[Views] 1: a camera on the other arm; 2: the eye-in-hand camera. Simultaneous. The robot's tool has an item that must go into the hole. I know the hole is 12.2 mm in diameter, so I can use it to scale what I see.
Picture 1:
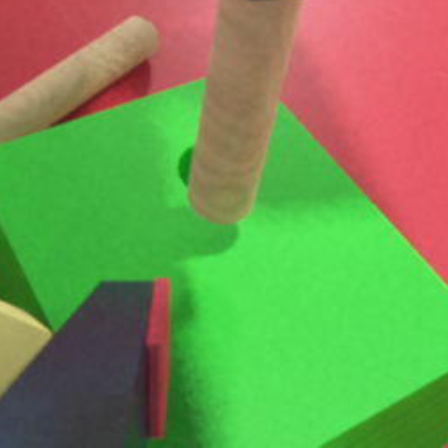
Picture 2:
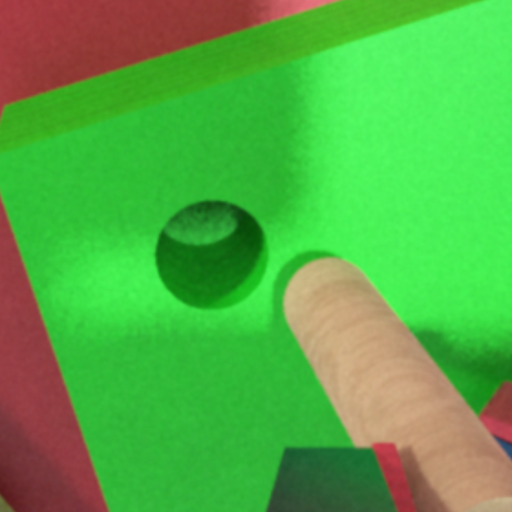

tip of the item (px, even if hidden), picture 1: (219,202)
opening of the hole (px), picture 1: (216,168)
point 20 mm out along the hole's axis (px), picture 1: (228,70)
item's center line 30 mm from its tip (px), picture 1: (251,42)
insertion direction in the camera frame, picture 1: [-0.08, 0.79, 0.61]
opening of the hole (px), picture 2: (212,255)
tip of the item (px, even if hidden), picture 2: (326,298)
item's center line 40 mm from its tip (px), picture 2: (432,459)
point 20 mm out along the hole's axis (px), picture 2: (226,321)
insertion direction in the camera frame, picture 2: [-0.05, -0.15, 0.99]
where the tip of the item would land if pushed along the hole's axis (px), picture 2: (318,280)
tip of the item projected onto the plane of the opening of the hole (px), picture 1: (215,229)

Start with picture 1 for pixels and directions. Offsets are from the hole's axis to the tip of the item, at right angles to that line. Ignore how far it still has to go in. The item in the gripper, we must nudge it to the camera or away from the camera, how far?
Away from the camera, 11.7 mm.

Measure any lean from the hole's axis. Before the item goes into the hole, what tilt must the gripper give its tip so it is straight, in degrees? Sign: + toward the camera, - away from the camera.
+3°

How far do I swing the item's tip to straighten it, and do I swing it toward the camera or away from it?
3°, toward the camera

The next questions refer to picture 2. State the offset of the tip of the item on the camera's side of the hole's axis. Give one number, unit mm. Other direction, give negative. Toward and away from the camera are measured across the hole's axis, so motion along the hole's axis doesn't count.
-6.3

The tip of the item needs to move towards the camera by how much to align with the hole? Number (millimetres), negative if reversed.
+6.3
